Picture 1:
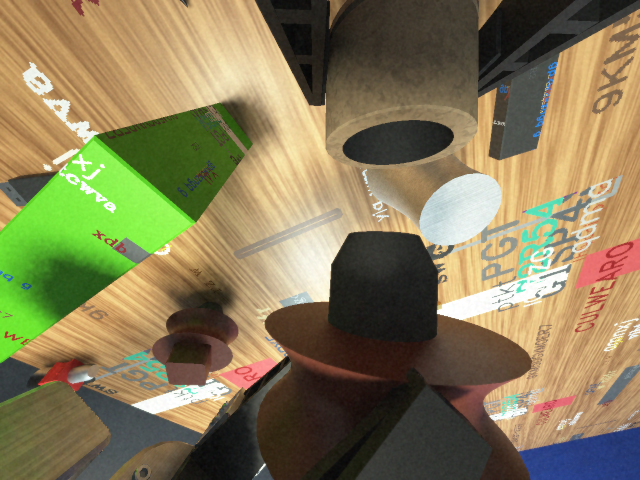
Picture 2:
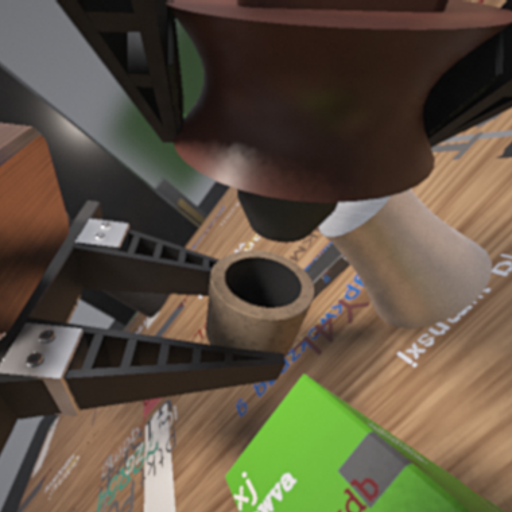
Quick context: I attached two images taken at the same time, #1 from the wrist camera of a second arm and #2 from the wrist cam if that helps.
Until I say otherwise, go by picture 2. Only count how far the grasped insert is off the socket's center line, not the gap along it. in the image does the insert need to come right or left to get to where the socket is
left
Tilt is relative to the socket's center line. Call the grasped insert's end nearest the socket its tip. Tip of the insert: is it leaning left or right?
Right.
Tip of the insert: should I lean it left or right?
Left.
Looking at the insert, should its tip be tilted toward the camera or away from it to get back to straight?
toward
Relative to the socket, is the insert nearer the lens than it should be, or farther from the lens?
Nearer
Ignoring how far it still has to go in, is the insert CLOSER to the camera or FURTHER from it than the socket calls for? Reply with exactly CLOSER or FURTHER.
CLOSER
